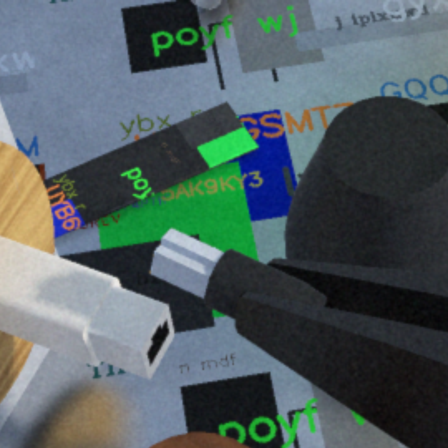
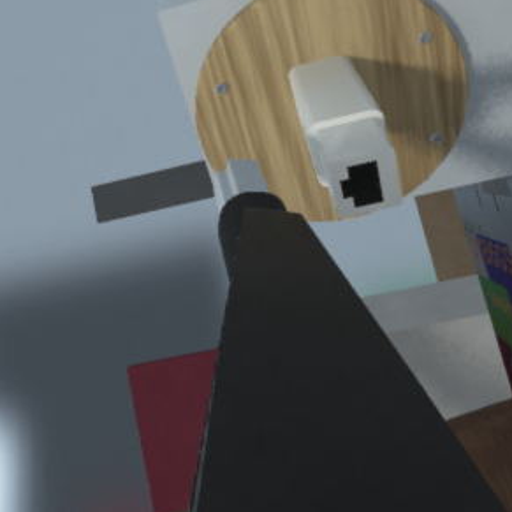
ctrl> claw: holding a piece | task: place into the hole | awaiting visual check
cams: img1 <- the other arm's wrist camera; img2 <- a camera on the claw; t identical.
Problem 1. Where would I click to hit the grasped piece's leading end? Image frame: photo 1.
(162, 251)

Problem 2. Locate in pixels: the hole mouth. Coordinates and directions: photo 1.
(158, 342)

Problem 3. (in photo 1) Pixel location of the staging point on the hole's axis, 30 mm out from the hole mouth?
(259, 380)

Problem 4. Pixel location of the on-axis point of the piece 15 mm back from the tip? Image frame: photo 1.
(216, 276)

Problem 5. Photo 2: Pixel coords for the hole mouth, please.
(365, 184)

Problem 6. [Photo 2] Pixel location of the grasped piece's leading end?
(238, 180)

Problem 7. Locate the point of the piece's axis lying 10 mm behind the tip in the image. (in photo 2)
(246, 205)

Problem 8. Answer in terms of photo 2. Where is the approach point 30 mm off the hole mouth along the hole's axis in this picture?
(405, 276)

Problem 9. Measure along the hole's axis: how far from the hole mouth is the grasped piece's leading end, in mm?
0.8 mm

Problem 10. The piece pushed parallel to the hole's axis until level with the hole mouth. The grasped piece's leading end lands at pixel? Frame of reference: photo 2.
(238, 179)

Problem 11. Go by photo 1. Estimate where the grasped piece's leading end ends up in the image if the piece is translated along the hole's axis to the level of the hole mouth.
(159, 250)

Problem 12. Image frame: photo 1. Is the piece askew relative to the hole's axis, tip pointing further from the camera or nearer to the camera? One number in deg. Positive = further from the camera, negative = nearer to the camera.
-6

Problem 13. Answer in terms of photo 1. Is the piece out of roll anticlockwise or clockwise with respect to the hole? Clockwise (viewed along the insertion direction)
clockwise

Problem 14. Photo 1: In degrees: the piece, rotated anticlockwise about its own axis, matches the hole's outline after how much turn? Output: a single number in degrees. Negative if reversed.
23

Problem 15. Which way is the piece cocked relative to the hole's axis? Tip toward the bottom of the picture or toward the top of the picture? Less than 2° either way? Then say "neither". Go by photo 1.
up

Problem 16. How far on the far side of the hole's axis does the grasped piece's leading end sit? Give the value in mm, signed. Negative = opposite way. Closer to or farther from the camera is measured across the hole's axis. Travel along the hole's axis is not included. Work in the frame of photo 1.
-19.9

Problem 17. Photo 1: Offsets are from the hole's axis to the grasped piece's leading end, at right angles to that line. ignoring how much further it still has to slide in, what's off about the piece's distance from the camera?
it's too close

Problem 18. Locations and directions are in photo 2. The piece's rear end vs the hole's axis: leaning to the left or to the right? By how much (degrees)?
8° right

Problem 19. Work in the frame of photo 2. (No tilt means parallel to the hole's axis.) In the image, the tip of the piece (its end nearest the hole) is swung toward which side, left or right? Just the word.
left

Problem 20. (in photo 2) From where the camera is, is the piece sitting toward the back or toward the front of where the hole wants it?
front

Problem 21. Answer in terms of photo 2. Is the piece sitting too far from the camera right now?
No
